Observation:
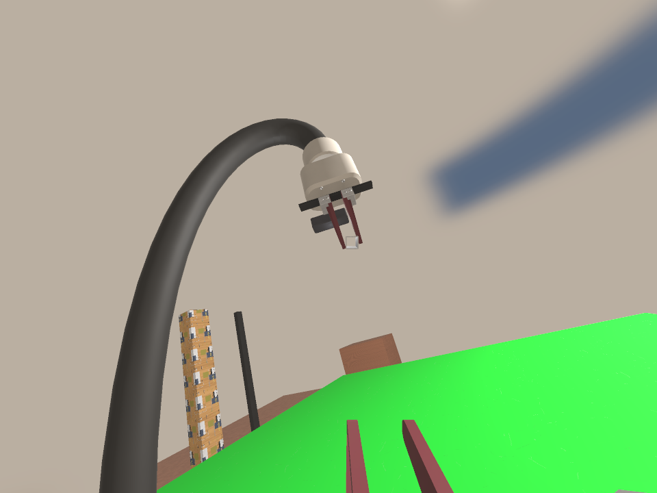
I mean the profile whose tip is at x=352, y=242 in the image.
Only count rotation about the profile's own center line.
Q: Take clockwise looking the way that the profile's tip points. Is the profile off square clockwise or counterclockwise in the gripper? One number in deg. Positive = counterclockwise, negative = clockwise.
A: 17
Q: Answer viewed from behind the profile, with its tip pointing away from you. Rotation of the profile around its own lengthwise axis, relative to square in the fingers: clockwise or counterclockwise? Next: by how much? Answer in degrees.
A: 17° counterclockwise
